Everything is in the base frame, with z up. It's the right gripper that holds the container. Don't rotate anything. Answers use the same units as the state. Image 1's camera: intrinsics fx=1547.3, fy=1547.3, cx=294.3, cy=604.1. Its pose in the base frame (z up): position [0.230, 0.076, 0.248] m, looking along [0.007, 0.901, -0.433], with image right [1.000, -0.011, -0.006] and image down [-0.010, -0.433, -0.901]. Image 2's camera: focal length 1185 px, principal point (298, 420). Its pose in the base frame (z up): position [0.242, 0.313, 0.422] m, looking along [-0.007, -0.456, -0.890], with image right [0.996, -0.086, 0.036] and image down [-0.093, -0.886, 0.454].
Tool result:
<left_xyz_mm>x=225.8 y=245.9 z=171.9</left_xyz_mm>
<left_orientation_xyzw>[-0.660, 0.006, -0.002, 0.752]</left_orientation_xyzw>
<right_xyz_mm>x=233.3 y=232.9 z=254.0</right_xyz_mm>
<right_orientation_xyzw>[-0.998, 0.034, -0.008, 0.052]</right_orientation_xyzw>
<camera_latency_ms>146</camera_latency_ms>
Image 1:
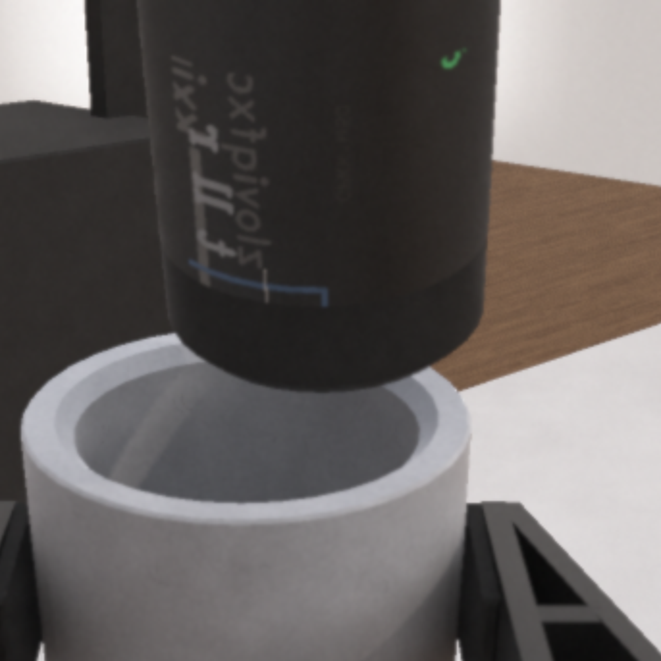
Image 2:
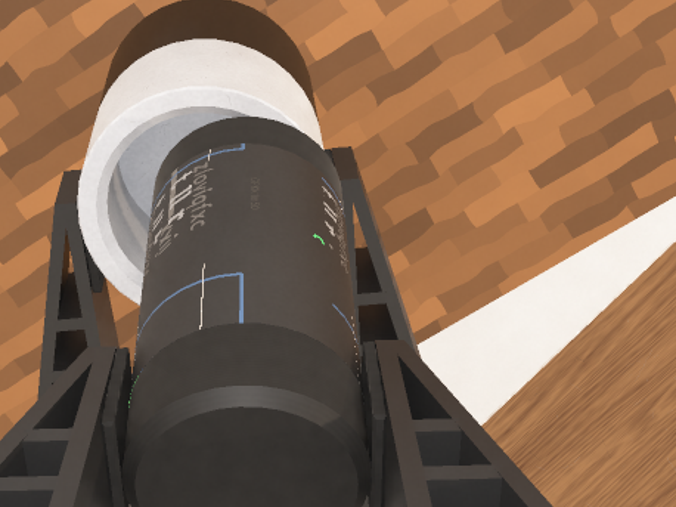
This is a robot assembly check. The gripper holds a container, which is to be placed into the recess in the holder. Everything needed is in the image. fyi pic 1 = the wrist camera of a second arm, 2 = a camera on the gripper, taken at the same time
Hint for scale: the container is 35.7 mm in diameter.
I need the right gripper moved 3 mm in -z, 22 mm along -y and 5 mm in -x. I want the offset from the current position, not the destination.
x=-5.0 y=-22.0 z=-3.0
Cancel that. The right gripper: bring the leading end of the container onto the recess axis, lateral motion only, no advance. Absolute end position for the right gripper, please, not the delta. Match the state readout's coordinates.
x=224.3 y=226.7 z=253.3
